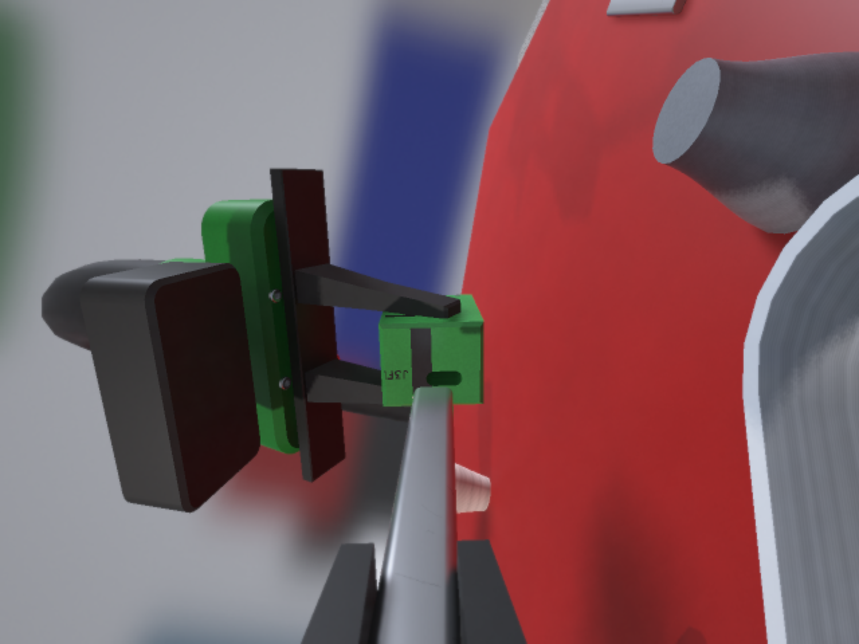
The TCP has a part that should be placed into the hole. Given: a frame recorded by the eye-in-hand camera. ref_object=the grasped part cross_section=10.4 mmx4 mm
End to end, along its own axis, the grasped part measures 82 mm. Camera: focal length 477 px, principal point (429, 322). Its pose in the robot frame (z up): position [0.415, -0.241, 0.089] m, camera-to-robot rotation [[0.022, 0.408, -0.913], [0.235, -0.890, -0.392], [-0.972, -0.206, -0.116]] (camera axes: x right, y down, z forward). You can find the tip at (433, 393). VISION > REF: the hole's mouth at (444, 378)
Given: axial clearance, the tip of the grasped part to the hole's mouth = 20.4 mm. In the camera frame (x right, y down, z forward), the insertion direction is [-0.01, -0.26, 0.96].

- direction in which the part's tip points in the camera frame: [0.04, -0.22, 0.98]
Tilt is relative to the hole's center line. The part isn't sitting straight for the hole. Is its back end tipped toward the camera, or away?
Toward
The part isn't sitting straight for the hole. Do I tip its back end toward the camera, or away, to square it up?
Away
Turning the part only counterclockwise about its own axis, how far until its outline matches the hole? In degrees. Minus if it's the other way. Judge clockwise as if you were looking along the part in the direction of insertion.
0
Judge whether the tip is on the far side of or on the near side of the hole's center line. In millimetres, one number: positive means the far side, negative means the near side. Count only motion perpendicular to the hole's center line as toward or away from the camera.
-4.2
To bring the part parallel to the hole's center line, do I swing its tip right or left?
left
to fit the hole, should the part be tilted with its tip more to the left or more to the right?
left
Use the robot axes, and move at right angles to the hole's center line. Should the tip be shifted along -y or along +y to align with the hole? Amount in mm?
-y, 2.8 mm
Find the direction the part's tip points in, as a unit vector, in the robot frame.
[-0.98, -0.18, -0.10]
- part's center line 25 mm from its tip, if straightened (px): (435, 441)
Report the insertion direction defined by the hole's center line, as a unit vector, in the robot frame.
[-0.99, -0.15, -0.05]
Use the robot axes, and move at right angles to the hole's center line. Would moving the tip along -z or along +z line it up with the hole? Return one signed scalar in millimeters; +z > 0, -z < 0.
-4.6
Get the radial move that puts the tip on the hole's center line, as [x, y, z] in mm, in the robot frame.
[0.6, -2.8, -4.6]
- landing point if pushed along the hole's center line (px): (432, 366)
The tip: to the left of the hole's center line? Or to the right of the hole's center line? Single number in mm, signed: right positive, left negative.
-3.4
